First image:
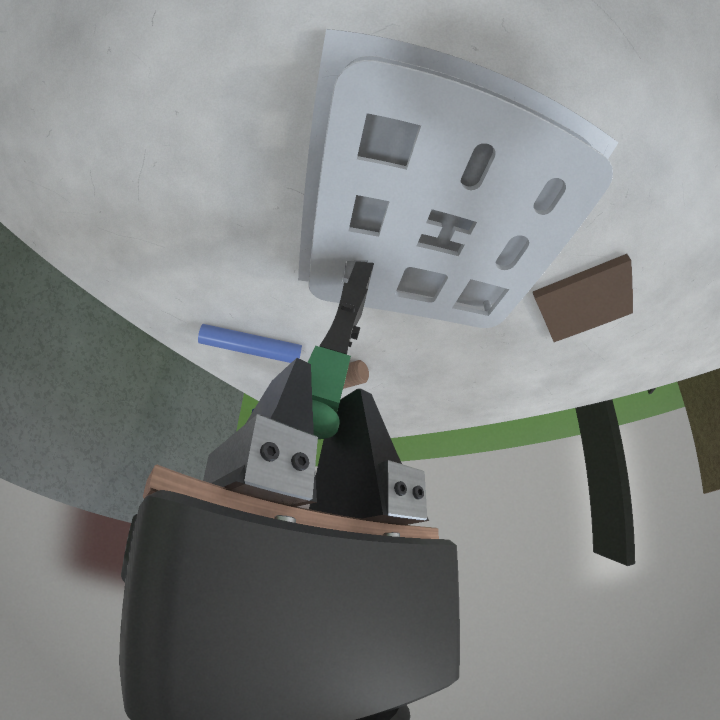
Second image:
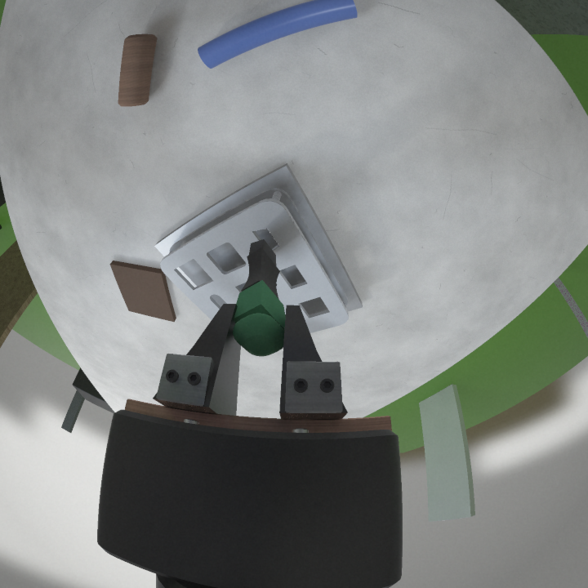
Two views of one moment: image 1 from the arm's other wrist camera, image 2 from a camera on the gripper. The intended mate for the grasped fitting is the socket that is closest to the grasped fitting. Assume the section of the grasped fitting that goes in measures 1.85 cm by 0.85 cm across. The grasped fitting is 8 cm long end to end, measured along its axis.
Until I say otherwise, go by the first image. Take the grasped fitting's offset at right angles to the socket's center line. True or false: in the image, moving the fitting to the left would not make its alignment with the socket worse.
True

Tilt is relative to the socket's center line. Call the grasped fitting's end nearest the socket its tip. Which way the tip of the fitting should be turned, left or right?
It should be turned to the left.

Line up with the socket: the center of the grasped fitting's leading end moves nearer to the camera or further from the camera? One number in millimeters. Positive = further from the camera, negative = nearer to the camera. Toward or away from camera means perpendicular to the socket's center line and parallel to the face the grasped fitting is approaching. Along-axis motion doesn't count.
4
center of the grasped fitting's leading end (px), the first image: [362, 273]
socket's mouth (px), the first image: [353, 273]
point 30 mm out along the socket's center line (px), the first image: [349, 321]
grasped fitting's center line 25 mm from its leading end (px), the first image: [348, 312]
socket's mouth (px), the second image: [266, 240]
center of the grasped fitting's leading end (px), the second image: [264, 250]
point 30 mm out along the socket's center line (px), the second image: [257, 270]
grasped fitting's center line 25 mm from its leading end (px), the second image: [263, 270]
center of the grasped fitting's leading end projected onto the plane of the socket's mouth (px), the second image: [265, 247]
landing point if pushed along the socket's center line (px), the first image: [362, 268]

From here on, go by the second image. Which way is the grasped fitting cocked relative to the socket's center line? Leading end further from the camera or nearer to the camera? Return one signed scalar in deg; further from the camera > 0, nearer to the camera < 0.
9

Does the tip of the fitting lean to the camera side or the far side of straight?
It leans to the far side, by 9°.

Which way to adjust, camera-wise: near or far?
Near.

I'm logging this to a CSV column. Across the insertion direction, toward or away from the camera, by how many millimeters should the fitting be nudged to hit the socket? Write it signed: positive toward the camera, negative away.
6
